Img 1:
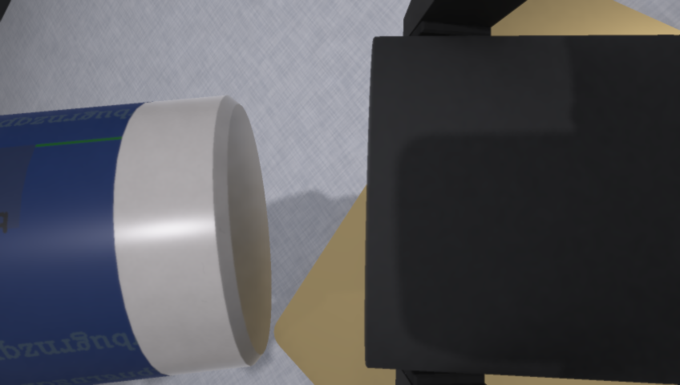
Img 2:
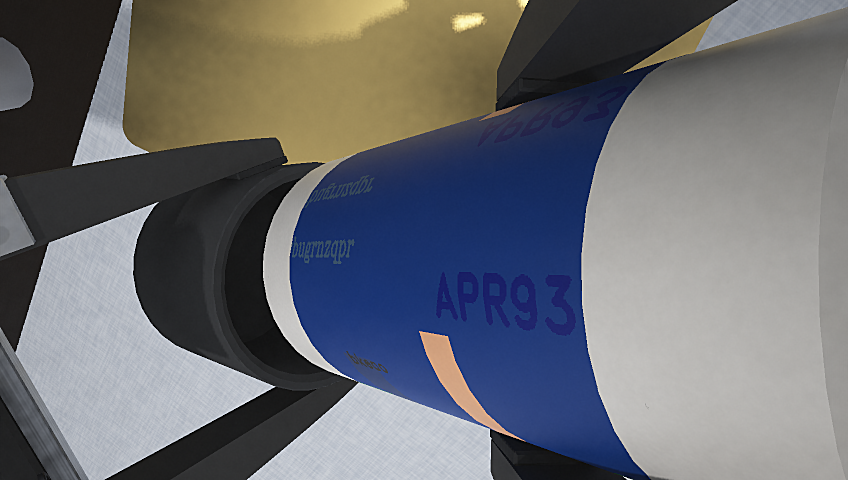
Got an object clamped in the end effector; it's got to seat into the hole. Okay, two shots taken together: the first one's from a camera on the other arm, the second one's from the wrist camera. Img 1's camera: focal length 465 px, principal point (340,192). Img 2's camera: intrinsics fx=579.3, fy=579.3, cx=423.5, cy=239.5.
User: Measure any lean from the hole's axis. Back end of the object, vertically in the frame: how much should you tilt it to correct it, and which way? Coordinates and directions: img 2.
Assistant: 2°, down

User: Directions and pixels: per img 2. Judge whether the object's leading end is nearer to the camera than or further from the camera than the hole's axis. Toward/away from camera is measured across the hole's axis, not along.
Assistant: Nearer

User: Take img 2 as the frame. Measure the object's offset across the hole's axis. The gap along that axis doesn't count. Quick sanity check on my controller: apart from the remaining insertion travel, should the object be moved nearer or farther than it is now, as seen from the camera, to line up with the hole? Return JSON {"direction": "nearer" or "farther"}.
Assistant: {"direction": "farther"}

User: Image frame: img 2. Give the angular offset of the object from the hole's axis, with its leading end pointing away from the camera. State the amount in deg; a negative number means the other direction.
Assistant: 10

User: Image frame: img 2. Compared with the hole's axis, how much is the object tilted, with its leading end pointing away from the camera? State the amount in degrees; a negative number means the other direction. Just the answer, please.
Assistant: 10

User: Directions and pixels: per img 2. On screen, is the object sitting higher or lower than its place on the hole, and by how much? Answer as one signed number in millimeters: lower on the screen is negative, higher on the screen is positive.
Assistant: +4.7 mm

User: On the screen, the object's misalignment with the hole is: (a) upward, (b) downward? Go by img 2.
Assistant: (a) upward

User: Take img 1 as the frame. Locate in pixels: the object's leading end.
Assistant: (254,226)

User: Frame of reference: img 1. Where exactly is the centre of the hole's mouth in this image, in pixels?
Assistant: (370,201)

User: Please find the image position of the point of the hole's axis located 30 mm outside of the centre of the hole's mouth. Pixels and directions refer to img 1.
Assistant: (239,197)

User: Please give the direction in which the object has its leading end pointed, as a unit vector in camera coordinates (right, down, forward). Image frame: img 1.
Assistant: [0.99, -0.10, 0.04]

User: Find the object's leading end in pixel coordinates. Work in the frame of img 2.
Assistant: (366,265)

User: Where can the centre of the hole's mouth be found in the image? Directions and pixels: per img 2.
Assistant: (321,276)

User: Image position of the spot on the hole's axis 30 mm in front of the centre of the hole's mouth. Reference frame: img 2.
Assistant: (385,285)

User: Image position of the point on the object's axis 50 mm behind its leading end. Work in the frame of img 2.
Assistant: (490,268)

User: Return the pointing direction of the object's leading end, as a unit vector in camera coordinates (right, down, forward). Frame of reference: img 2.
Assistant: [-0.58, 0.02, 0.81]

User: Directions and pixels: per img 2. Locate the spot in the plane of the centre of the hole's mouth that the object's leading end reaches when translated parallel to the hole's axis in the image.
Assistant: (311,259)

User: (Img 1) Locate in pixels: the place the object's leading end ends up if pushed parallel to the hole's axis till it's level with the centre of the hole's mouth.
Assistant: (369,230)

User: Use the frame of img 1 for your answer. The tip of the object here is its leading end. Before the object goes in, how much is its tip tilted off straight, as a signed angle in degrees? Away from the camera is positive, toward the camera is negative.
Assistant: +7°

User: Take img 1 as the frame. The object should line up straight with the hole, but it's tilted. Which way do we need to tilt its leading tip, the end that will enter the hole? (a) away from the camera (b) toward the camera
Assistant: b
